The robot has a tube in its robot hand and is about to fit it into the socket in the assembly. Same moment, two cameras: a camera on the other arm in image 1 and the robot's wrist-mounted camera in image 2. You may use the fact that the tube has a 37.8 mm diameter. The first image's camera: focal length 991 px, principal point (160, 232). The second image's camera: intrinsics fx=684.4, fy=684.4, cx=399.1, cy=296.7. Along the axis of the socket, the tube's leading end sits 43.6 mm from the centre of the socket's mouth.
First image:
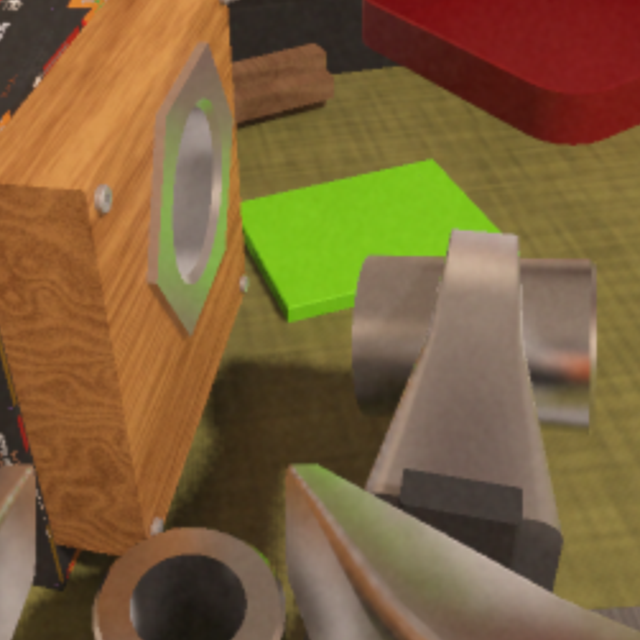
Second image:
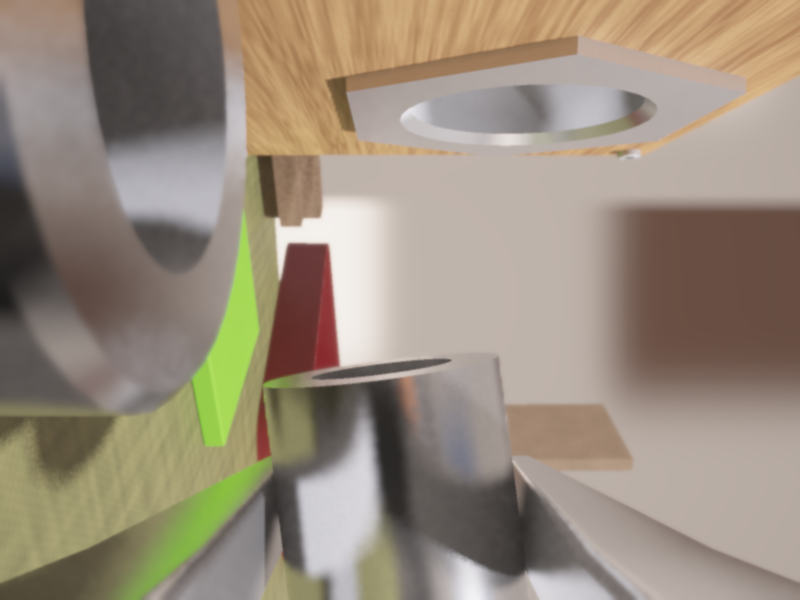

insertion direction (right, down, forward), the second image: [0.00, -1.00, -0.02]
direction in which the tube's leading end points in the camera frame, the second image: [-0.12, -0.99, 0.02]
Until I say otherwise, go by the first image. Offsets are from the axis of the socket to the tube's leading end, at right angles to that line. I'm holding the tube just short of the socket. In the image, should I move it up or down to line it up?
up
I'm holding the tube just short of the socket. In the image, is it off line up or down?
down
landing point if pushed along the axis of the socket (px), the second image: (381, 96)
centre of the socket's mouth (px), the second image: (524, 120)
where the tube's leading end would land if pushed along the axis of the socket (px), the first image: (191, 314)
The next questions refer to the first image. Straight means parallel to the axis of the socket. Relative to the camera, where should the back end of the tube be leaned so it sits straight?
Away from the camera
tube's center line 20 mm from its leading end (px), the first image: (456, 339)
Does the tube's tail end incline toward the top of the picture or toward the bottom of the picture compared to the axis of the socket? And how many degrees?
4 degrees up
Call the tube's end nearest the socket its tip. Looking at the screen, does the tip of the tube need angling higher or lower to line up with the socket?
Higher
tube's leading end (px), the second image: (381, 368)
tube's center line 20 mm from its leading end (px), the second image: (396, 492)
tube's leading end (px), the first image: (368, 335)
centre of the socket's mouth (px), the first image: (199, 192)
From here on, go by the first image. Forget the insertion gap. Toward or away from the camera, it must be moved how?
Toward the camera
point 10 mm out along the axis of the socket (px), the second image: (524, 175)
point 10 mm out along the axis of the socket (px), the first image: (239, 195)
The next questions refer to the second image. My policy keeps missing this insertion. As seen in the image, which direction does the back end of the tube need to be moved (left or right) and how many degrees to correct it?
Left, 7 degrees
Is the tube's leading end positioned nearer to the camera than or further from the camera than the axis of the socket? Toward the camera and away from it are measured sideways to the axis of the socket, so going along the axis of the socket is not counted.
nearer
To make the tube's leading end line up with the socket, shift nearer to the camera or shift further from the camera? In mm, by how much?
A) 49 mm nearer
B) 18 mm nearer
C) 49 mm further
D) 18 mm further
D
